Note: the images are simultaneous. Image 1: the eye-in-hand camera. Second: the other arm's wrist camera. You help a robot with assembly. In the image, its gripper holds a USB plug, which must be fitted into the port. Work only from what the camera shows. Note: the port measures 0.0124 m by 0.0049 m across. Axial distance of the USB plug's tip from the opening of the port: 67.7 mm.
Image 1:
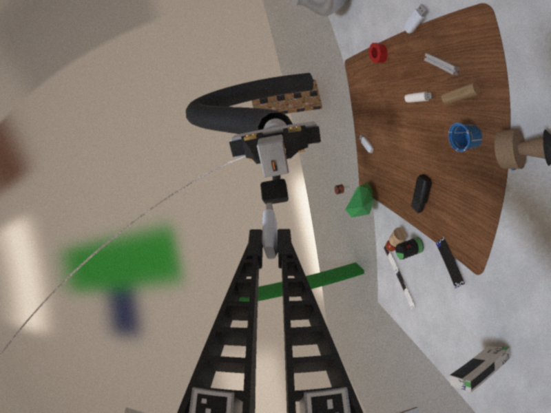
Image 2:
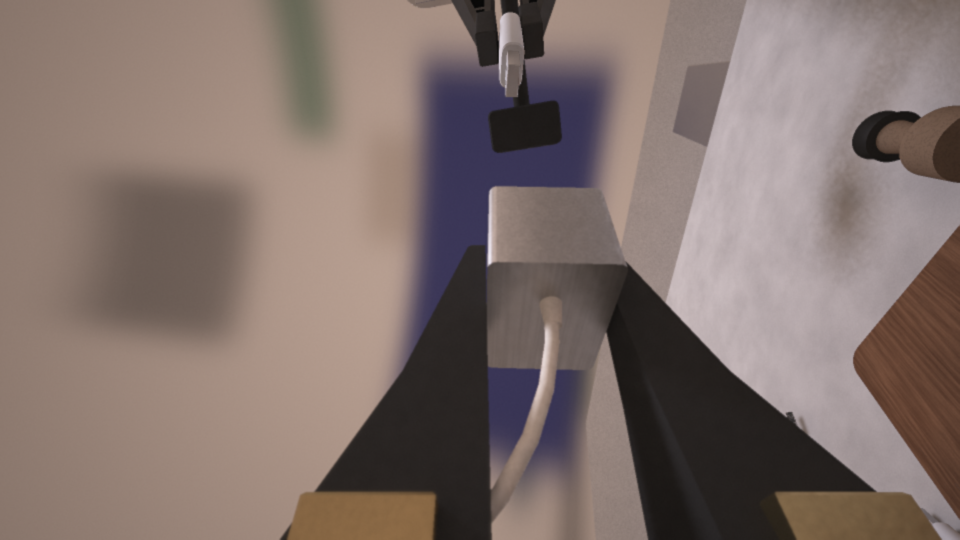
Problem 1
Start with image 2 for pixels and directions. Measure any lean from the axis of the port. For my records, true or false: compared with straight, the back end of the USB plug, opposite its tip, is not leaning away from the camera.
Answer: True
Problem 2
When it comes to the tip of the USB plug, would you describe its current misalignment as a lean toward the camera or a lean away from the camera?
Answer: Away
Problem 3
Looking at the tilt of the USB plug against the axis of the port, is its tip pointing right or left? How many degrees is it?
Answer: 0 deg
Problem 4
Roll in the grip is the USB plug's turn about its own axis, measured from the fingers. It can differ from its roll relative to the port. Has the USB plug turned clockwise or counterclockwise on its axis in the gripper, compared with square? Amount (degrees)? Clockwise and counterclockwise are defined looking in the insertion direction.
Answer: counterclockwise, 11 deg
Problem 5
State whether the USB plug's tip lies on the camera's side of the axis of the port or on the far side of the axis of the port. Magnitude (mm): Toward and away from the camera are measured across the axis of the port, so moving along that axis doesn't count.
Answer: camera's side, 13 mm
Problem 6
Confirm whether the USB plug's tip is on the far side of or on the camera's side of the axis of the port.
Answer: camera's side
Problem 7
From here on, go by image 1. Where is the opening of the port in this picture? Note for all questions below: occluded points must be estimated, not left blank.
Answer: (274, 165)
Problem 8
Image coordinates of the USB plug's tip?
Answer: (270, 208)
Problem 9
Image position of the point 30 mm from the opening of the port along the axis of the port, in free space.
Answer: (274, 176)
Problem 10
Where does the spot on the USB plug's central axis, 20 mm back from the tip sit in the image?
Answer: (270, 224)
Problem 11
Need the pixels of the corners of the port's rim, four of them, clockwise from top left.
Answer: (271, 160), (275, 159), (277, 170), (273, 171)
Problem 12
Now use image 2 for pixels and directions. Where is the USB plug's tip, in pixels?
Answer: (512, 81)
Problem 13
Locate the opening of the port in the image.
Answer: (540, 223)
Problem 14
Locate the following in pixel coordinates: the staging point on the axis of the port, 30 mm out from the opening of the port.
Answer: (533, 165)
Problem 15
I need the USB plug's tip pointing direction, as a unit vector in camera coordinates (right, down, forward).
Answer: [-0.02, 0.76, -0.64]
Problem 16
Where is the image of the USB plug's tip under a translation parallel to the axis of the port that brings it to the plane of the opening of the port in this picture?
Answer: (520, 182)
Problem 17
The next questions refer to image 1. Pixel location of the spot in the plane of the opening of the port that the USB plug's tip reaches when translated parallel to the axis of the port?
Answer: (270, 177)
